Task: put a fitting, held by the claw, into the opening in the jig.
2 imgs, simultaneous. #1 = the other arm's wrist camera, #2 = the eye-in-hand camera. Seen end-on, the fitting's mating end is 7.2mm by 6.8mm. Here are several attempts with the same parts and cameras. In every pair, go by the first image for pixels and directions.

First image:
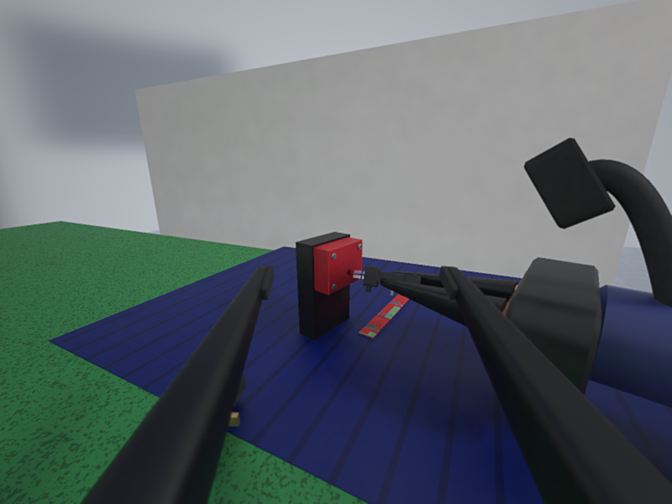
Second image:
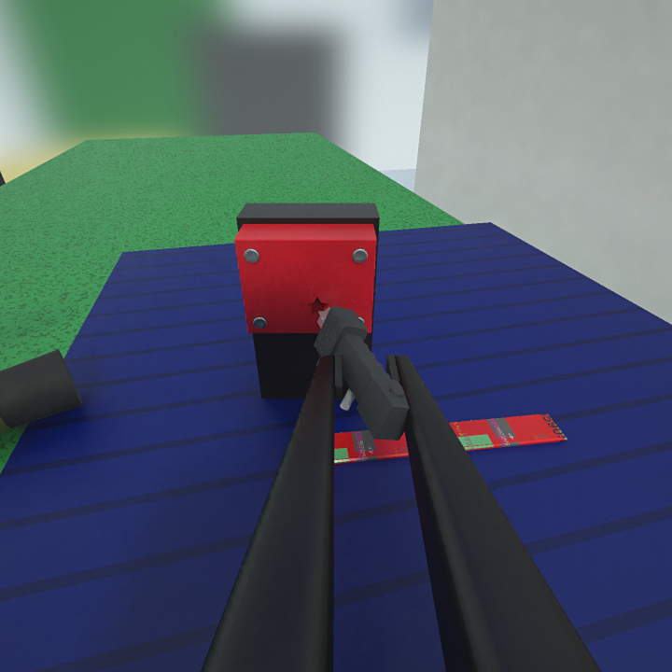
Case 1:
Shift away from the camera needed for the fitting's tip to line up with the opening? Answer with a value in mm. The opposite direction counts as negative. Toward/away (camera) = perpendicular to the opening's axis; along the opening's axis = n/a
-3.3

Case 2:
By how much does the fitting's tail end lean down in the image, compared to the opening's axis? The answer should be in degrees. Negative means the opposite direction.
-8

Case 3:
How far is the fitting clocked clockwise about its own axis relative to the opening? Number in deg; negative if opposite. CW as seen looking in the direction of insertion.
25
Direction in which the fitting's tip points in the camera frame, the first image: [-0.94, -0.10, 0.32]

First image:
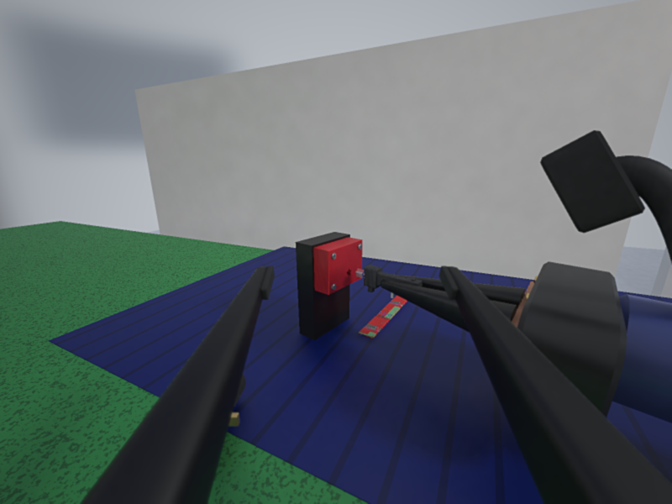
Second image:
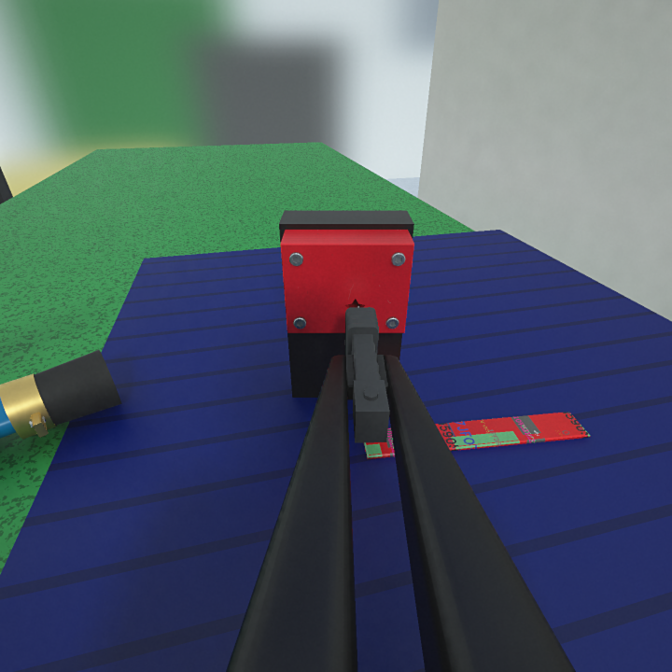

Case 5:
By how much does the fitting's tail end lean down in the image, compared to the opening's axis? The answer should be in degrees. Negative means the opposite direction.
0

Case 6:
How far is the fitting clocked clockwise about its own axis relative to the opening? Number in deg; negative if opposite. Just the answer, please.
0
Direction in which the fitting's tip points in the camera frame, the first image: [-0.78, -0.18, 0.60]

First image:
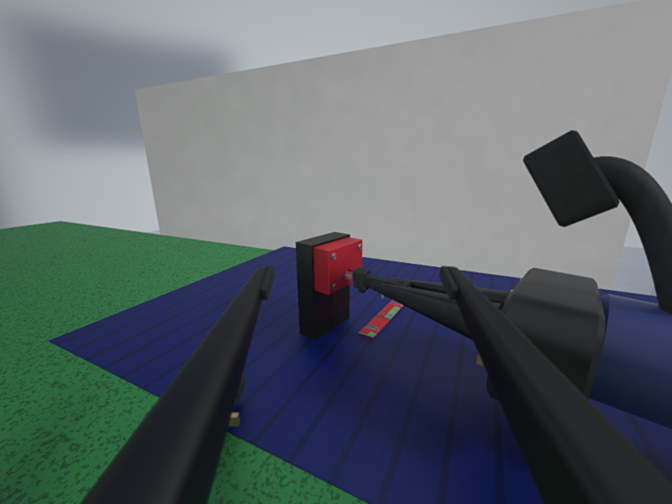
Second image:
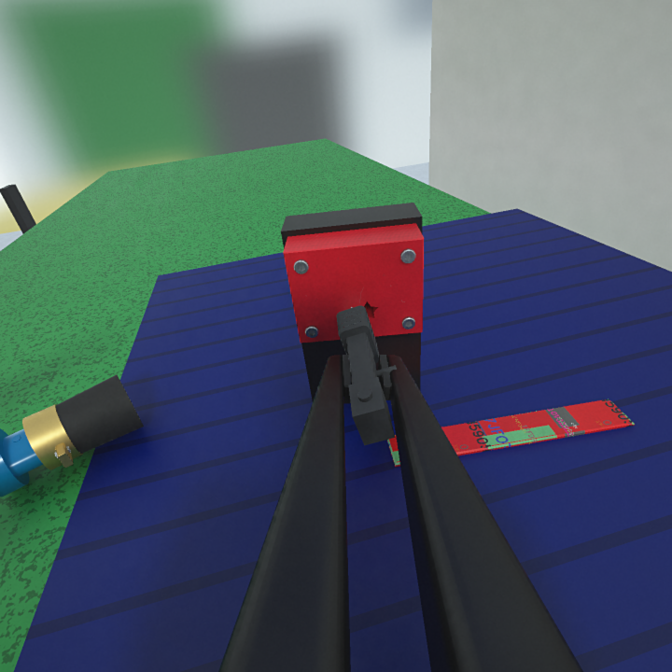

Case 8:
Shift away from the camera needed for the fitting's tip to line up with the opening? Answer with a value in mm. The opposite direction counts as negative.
4.7

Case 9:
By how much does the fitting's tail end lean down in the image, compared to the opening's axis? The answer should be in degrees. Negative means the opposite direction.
-1

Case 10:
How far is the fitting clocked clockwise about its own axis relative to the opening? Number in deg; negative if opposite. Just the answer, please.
-12
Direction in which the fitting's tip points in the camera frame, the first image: [-0.80, -0.16, 0.57]

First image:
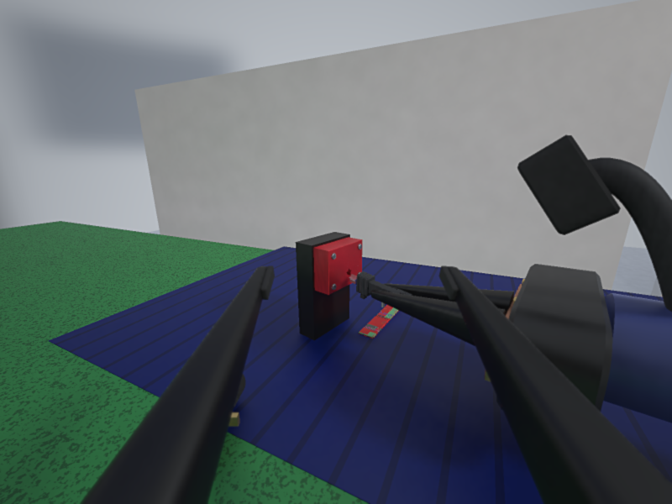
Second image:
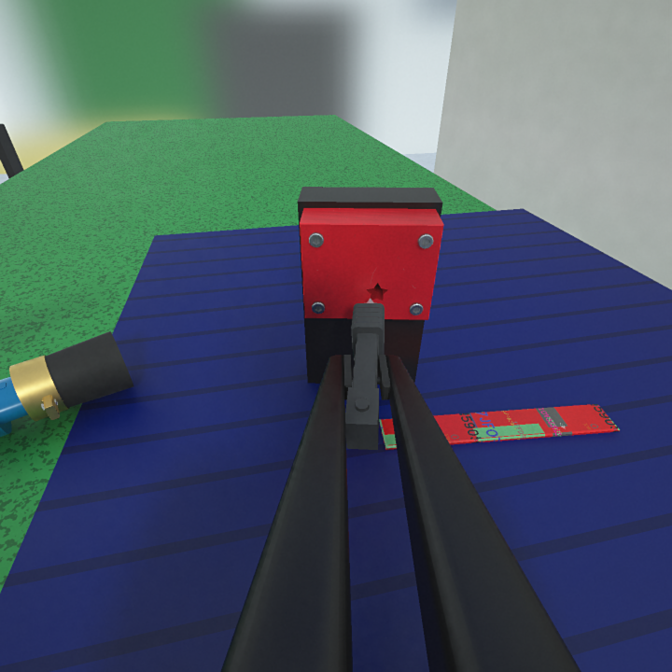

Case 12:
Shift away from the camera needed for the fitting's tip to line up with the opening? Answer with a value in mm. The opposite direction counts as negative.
1.0

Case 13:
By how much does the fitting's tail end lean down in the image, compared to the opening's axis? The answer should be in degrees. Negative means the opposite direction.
7

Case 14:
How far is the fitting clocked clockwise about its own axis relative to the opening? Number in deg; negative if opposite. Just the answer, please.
-4
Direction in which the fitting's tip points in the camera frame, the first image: [-0.72, -0.28, 0.64]

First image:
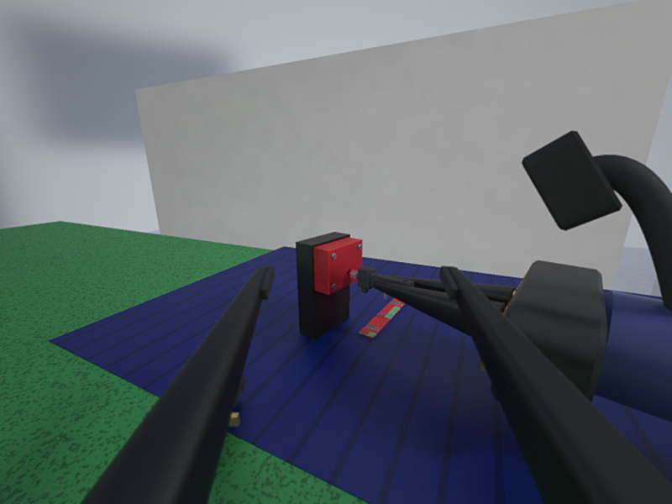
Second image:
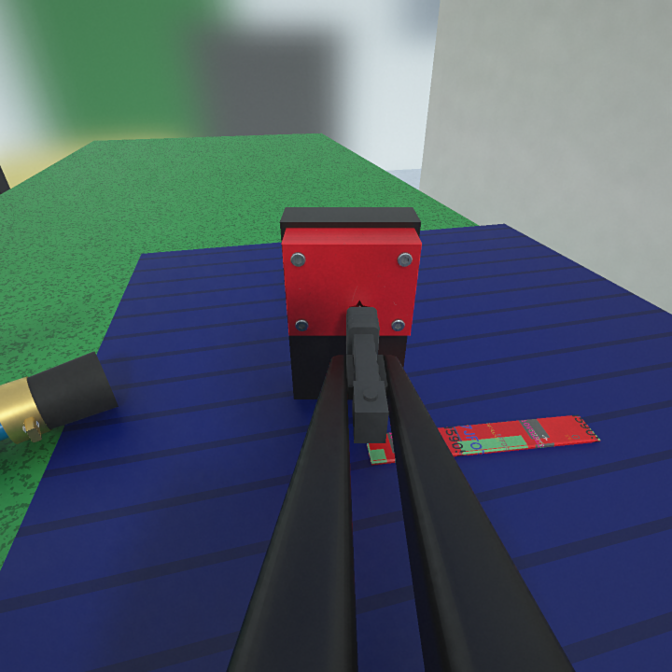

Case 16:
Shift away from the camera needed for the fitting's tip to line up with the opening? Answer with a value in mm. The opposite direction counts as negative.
0.0

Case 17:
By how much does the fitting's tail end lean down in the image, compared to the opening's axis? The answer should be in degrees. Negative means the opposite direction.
0

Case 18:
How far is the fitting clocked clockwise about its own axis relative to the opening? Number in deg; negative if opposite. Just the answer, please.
0
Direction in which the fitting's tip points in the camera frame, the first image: [-0.77, -0.17, 0.61]
